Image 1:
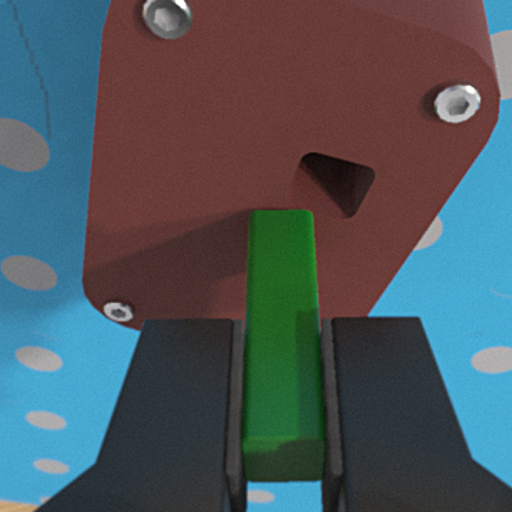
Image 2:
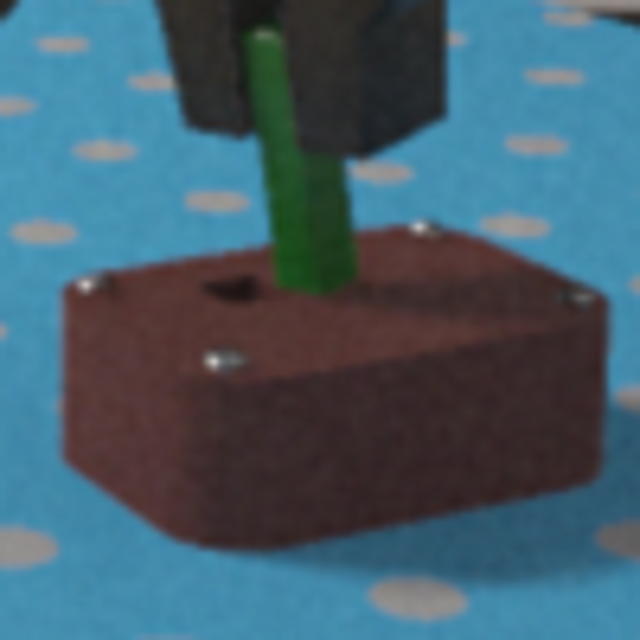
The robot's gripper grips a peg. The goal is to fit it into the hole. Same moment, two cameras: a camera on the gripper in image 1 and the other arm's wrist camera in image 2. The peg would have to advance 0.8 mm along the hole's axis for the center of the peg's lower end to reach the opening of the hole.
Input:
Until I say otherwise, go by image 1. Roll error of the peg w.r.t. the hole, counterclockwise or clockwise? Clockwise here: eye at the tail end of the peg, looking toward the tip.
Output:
counterclockwise

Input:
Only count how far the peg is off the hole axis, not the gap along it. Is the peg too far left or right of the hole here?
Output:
left

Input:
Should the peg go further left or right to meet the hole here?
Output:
right

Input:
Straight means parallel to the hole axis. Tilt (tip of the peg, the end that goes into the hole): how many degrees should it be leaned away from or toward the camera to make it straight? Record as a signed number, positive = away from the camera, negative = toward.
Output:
-8°

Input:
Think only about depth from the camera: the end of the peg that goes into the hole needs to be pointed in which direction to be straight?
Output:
Toward the camera

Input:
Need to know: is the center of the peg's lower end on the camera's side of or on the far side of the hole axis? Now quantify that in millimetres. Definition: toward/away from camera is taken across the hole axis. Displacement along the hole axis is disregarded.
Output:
7.1 mm to the far side

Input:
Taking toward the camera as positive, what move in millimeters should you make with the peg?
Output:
7.1 mm

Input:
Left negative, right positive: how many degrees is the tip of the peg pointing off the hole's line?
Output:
-4°

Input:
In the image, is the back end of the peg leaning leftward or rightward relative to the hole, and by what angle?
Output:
Rightward, 4°
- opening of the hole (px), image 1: (329, 187)
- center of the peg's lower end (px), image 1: (281, 234)
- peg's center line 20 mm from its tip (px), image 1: (282, 364)
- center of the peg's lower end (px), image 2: (318, 281)
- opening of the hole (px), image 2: (242, 290)
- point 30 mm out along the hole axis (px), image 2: (248, 37)
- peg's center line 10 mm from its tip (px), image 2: (308, 200)
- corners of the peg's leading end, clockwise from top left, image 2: (272, 286), (313, 264), (364, 275), (323, 298)
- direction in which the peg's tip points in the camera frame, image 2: [0.18, 0.95, 0.26]
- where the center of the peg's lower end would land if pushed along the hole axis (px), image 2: (318, 288)
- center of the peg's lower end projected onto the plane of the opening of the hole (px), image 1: (281, 228)

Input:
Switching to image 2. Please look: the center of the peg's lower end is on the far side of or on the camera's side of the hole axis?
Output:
far side

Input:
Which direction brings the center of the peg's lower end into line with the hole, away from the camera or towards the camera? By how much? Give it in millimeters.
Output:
2.0 mm towards
